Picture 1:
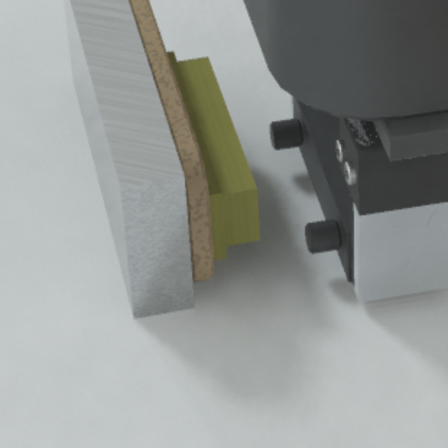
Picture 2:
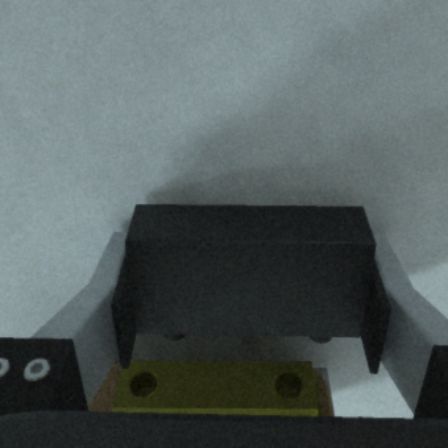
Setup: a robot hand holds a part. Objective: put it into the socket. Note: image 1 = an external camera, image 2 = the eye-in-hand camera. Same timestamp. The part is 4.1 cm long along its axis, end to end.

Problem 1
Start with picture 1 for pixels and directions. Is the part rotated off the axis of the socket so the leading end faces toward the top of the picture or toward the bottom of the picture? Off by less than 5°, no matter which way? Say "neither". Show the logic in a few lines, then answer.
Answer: Leading end at (289, 185)
10 mm back along its center line: (329, 179)
If it were straight, that would be at (329, 178)
The difference has a component of 0.7 px toward the bottom of the picture
At about 4.13 px/mm, that's 0.7 / 4.13 = 0.2 mm
Its rear end leans asin(0.2 / 10) = 1° that way, so its leading end points toward the top of the picture
Final answer: neither

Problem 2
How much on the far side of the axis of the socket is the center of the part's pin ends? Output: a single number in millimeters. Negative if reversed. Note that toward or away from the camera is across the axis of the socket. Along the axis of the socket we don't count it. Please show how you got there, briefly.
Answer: Picture 1: leading end at (289, 185), socket at (233, 144)
Picture 2: leading end at (247, 333), socket at (215, 383)
Let g be the gap along the axis, d the offset away from picture 1's camera, and s the offset downward in picture 1
s ≈ 12.1 mm
In picture 1 it looks 11.7 mm out along the axis: 0.99 g - 0.14 d = 11.7
In picture 2 it looks 10.2 mm across the axis (right is positive): -0.73 d + 0.68 s = 10.2
Solving: g = 11.4 mm, d = -2.7 mm
Final answer: -2.7

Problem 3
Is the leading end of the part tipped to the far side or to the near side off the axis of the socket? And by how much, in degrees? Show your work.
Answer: Leading end at (289, 185)
10 mm back along its center line: (329, 179)
If it were straight, that would be at (329, 178)
The difference has a component of 0.1 px to the near side
At about 0.76 px/mm, that's 0.1 / 0.76 = 0.1 mm
Its rear end leans asin(0.1 / 10) = 1° that way, so its leading end points to the far side
Final answer: 1° to the far side
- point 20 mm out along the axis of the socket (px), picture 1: (313, 131)
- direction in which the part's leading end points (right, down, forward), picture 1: [-0.98, 0.14, -0.17]
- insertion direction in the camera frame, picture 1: [-0.97, 0.15, -0.19]
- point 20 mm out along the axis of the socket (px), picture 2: (212, 336)
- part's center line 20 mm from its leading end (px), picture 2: (248, 282)
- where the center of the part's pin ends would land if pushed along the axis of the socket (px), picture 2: (247, 359)
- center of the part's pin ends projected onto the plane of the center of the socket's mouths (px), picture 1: (242, 193)
